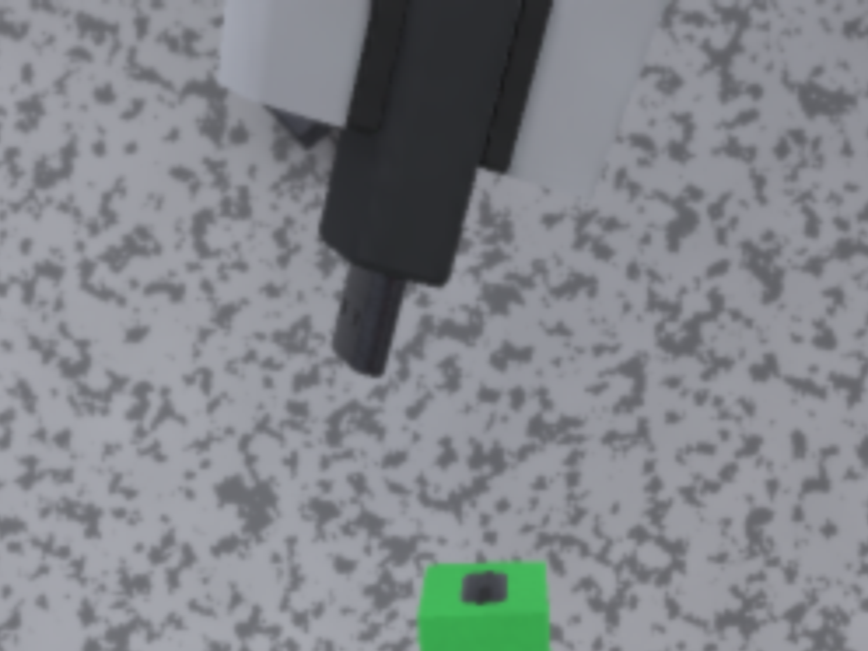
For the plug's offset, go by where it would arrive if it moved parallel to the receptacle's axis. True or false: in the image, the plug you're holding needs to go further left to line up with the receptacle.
False
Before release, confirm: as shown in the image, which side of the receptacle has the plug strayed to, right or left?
Left
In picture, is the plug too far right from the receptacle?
No
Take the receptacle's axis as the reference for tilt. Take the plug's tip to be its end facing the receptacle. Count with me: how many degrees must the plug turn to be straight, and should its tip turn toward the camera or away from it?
2 degrees, toward the camera.
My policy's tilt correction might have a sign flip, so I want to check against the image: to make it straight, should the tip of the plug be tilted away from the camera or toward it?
The tip should be tilted toward the camera.
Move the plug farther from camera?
No
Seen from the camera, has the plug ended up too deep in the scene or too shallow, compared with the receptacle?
Too deep
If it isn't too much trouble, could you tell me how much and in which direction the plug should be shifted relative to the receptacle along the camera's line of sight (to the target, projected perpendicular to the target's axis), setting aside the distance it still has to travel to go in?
17 mm toward the camera
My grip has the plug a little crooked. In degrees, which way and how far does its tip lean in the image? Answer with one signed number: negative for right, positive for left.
18°
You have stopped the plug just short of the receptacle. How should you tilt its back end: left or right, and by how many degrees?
Left, 18°
